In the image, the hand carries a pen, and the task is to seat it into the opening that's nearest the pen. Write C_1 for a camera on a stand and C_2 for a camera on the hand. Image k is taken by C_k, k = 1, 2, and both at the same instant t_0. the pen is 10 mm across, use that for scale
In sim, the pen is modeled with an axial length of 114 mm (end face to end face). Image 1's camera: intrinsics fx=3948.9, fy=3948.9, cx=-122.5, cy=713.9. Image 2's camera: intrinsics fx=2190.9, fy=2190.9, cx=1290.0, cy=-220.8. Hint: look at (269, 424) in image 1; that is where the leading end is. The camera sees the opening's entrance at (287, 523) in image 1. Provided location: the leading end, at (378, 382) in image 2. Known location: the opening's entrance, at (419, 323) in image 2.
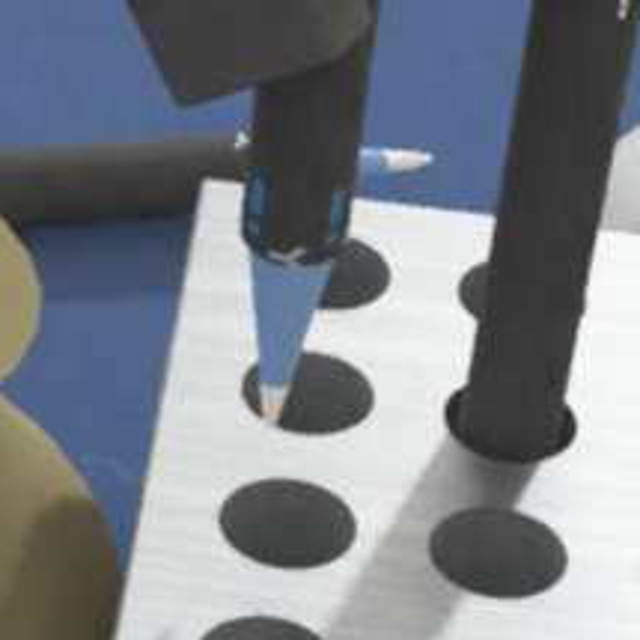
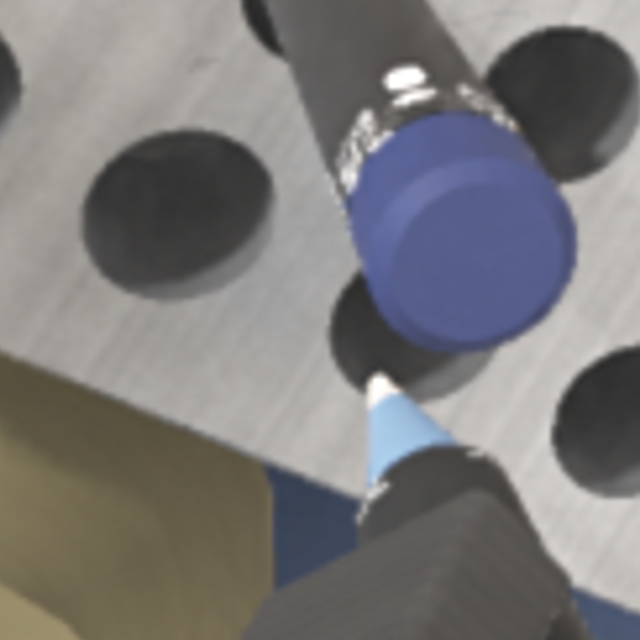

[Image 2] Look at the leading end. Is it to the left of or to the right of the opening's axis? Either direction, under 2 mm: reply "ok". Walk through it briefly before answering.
Leading end at (378, 382), opening at (419, 323)
Gap along the axis ≈ 9.4 mm
Pushed straight in, it lands at (364, 341)
Its miss has a component of 57.7 px to the left
Scale that way ≈ 13.72 px/mm
Offset = 57.7 / 13.72 = 4.2 mm
Answer: left
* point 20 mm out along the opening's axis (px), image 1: (309, 361)
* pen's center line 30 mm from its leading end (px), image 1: (300, 179)
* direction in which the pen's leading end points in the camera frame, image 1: [-0.02, 0.68, 0.73]
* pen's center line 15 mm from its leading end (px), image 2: (412, 461)
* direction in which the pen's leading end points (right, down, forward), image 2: [-0.52, -0.14, 0.85]
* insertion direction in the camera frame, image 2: [-0.48, -0.11, 0.87]
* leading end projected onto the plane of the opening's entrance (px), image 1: (259, 499)
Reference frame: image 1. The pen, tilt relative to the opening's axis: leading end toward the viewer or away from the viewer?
away
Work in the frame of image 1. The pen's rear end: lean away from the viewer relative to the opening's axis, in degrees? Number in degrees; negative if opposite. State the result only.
-3
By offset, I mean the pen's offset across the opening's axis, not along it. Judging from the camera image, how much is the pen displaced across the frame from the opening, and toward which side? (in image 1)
3.0 mm toward the left
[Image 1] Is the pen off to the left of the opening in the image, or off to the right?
It's off to the left.
